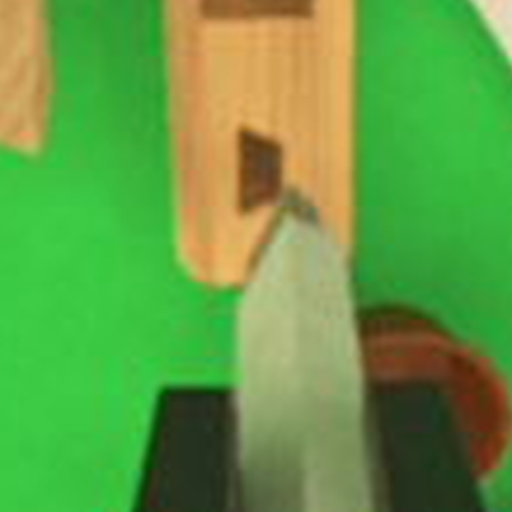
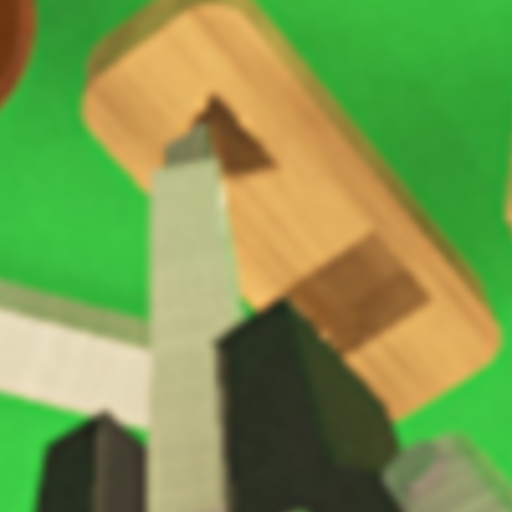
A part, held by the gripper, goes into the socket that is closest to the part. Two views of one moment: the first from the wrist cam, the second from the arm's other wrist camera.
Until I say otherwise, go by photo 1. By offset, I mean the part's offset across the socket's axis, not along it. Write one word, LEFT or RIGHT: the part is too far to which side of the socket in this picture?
RIGHT
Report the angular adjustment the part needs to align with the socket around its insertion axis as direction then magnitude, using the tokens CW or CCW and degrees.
CCW 28
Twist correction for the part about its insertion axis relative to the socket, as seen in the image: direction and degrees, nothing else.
counterclockwise 28°
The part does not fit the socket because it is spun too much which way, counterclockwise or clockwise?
clockwise
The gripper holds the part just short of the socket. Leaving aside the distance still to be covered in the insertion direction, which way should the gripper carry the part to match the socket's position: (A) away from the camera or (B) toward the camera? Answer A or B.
B
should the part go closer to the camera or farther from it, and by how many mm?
closer to the camera, 5.0 mm
